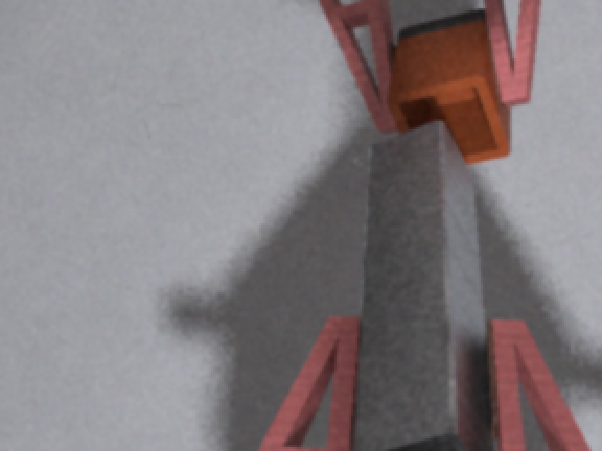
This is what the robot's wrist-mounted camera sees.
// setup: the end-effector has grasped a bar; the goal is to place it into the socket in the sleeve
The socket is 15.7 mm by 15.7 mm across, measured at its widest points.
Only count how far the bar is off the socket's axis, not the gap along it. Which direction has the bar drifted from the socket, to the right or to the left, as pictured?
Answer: It has drifted to the left.
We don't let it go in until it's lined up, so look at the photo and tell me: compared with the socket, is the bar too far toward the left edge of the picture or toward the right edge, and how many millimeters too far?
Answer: Toward the left edge, 4.4 mm
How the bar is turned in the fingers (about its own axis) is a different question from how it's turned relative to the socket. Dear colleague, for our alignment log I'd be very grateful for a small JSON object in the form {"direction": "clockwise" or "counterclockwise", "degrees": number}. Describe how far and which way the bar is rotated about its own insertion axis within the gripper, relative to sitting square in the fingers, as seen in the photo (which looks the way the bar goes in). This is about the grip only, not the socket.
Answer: {"direction": "counterclockwise", "degrees": 25}
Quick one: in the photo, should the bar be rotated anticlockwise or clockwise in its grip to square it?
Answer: It should be rotated clockwise in its grip.
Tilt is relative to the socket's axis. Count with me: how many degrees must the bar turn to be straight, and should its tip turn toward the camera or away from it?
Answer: 2 degrees, toward the camera.
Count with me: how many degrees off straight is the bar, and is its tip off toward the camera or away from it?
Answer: 2 degrees, away from the camera.
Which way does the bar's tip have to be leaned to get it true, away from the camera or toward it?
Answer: Toward
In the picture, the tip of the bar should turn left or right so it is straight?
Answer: right
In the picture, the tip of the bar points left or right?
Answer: left
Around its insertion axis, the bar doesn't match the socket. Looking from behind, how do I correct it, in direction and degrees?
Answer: Clockwise by 6°
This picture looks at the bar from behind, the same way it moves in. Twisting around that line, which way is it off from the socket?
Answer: Counterclockwise.
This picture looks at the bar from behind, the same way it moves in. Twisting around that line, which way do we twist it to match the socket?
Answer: Clockwise.
